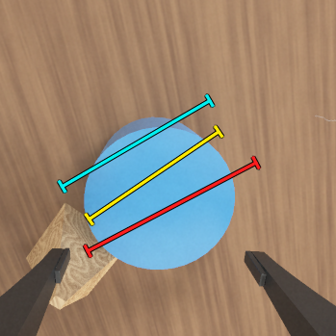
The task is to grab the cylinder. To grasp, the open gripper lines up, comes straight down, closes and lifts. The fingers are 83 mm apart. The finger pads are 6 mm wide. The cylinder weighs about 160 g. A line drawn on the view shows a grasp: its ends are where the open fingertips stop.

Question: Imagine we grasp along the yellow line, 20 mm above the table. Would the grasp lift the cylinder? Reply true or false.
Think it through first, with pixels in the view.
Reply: Open fingertips: (89, 219) and (218, 131)
Way in: clear.
The fingers overlap it by 31 mm from their tips.
Width at the pads: 65 mm
Once gripped, the pads press on it about 5° from head-on.
Weight: about 160 g
Center of mass: (156, 187), 5 mm horizontally from the middle of where it's gripped
The pads can hold that.
Answer: true
